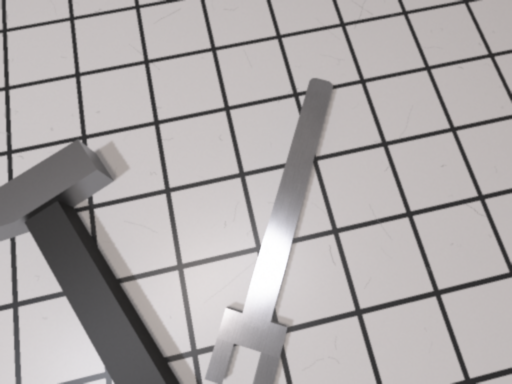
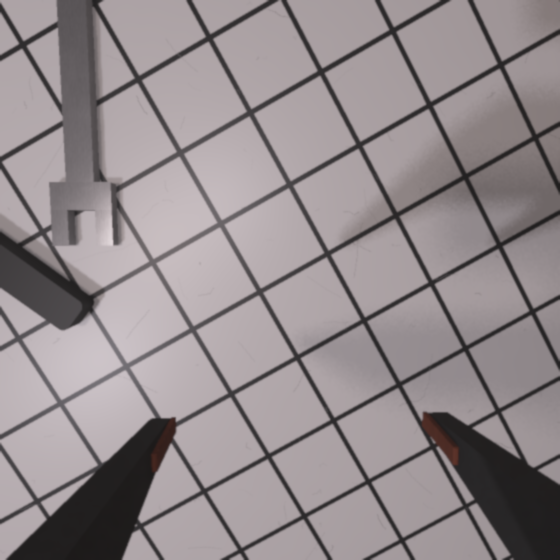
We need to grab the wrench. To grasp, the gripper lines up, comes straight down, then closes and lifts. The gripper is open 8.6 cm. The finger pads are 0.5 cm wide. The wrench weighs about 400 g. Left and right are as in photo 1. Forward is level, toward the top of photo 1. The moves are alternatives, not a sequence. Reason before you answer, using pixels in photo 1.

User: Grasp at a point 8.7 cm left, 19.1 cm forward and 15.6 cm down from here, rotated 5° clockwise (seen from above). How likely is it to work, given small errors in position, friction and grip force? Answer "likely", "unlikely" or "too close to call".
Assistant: Open fingertips: [222, 209] and [339, 253]
Their height above the table: 0.8 cm
Way in: clear.
The fingers overlap it by 0.3 cm from their tips.
Width at the pads: 1.8 cm
Once gripped, the pads press on it head-on.
Weight: about 400 g
Center of mass: [280, 231], 0.1 cm horizontally from the middle of where it's gripped
The pads can hold that.
Answer: likely

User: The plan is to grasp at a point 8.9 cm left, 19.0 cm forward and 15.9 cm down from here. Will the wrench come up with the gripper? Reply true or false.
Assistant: Open fingertips: [219, 216] and [337, 249]
Their height above the table: 0.5 cm
Way in: clear.
The fingers overlap it by 0.6 cm from their tips.
Width at the pads: 1.8 cm
Once gripped, the pads press on it head-on.
Weight: about 400 g
Center of mass: [280, 231], 0.2 cm horizontally from the middle of where it's gripped
The pads can hold that.
Answer: true

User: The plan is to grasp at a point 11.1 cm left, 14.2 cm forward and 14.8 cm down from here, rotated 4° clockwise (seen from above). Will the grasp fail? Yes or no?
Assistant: Open fingertips: [181, 284] and [310, 332]
Their height above the table: 1.6 cm
Way in: clear.
Between the pads: nothing. They close 0.5 cm short of it.
Answer: Yes

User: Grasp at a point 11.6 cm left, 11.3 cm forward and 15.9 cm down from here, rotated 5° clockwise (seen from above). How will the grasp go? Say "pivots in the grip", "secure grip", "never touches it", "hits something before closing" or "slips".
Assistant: Open fingertips: [175, 329] and [301, 380]
Their height above the table: 0.5 cm
Way in: clear.
The fingers overlap it by 0.6 cm from their tips.
Width at the pads: 4.0 cm
Once gripped, the pads press on it head-on.
Weight: about 400 g
Center of mass: [280, 231], 8.4 cm horizontally from the middle of where it's gripped
That's more twist than the pads can resist.
Answer: pivots in the grip

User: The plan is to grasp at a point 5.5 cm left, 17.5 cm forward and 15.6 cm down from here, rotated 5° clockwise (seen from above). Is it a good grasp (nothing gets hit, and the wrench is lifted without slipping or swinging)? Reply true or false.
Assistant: Open fingertips: [269, 232] and [390, 277]
Their height above the table: 0.8 cm
Way in: a finger hits the wrench at [268, 228].
Answer: false
